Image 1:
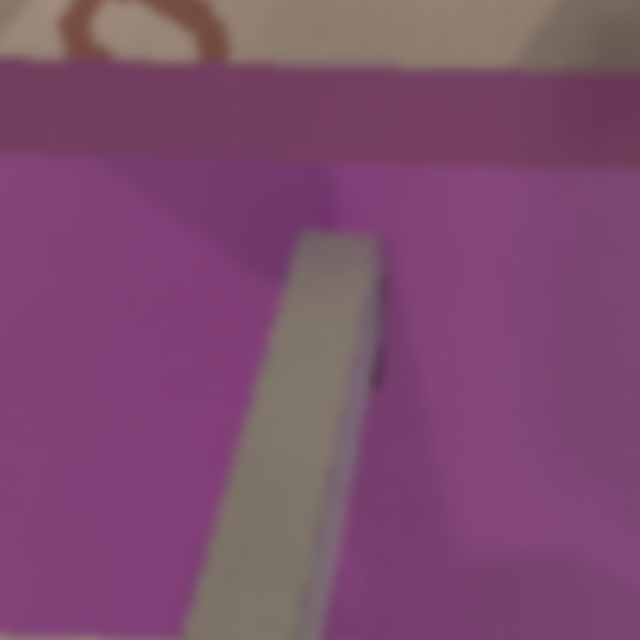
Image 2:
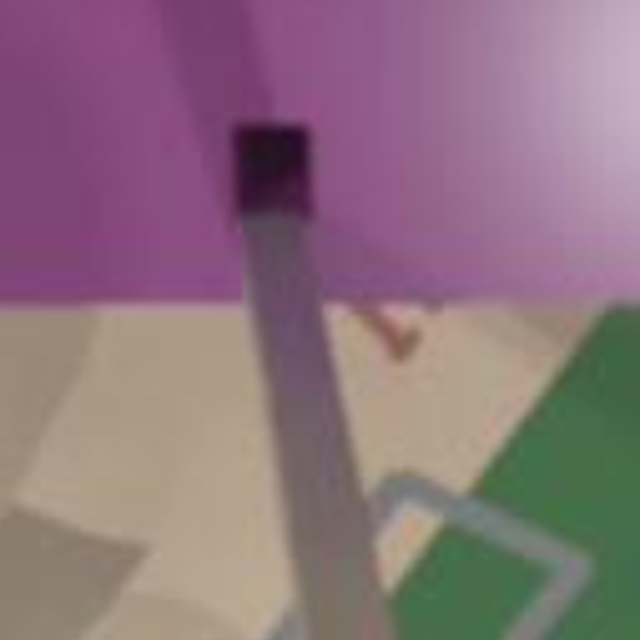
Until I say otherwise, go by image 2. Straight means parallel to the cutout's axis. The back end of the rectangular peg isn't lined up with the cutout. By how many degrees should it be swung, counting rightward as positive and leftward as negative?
-7°
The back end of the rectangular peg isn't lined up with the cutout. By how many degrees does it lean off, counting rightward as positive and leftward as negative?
+7°
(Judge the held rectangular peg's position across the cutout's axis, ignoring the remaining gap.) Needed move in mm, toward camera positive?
4.7 mm
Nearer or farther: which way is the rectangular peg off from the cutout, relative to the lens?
Farther
